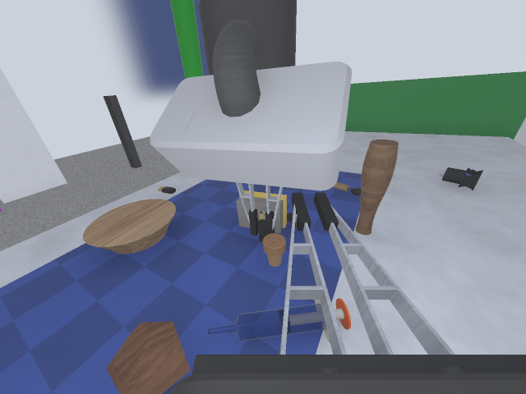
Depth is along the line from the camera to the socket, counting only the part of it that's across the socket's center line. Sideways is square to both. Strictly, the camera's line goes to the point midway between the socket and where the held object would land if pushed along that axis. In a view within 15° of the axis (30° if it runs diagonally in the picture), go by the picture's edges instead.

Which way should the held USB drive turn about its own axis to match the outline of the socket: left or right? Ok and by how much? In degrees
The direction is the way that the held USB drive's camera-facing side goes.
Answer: Can't tell exactly from this view: probably between 24.0 degrees left and 7.0 degrees right. A closer look or another angle would help.
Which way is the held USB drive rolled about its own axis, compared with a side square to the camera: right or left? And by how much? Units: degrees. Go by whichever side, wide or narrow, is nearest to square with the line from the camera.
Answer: Hard to tell from this view: probably between 7.0 degrees left and 24.0 degrees right. I'd look again from closer, or from another side.
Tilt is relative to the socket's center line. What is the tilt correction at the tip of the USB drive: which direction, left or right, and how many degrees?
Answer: Right, 21.5°
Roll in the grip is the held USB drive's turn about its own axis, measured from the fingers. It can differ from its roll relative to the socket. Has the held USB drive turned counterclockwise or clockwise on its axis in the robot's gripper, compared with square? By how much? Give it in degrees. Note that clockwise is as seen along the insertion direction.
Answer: Hard to tell from this view: probably between 8.0 degrees clockwise and 23.0 degrees counterclockwise. A closer look or another angle would help.
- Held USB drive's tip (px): [261, 216]
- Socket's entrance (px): [262, 215]
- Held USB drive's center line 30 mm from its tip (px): [262, 235]
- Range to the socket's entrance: 24.5 cm
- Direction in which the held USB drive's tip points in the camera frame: [-0.01, -0.60, 0.80]
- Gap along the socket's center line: 0.16 cm
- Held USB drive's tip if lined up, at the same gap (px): [261, 216]
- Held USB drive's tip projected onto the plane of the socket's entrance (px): [262, 216]
